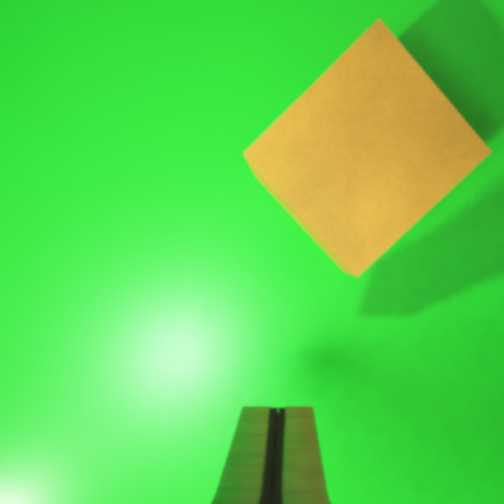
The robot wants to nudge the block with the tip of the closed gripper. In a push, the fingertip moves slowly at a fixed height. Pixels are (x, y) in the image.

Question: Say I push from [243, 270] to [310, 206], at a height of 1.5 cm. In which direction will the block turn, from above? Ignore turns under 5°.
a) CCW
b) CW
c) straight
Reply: c
